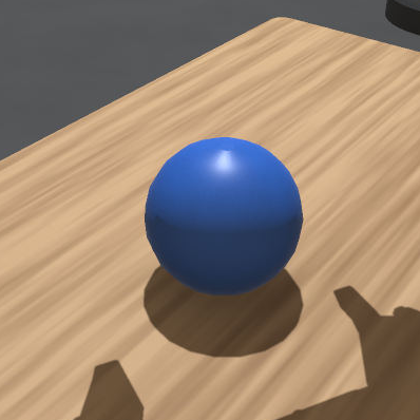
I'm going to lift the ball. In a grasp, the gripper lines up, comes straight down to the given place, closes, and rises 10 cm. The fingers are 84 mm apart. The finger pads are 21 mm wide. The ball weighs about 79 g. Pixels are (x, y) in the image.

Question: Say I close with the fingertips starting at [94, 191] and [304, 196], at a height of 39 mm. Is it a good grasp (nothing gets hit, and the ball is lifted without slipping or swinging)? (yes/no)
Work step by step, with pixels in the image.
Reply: Way in: clear.
The fingers overlap it by 24 mm from their tips.
Width at the pads: 59 mm
Once gripped, the pads press on it about 10° from head-on.
Weight: about 79 g
Center of mass: [223, 216], 3 mm horizontally from the middle of where it's gripped
The pads can hold that.
Answer: yes
